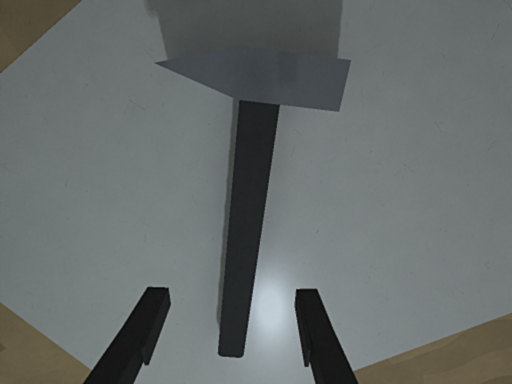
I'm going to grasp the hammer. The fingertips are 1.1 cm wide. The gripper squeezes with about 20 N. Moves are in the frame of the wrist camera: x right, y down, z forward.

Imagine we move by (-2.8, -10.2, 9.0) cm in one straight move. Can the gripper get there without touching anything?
No

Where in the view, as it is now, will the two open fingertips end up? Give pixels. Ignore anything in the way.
(171, 130) and (245, 131)

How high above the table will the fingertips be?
-1.7 cm

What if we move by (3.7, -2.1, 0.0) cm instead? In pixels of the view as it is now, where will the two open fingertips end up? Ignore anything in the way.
(244, 253) and (369, 255)

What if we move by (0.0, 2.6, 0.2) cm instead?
(171, 345) and (294, 347)

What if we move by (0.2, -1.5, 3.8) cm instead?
(192, 249) and (289, 250)

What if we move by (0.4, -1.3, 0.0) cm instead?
(178, 268) and (303, 270)

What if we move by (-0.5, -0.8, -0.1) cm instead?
(160, 280) and (285, 282)
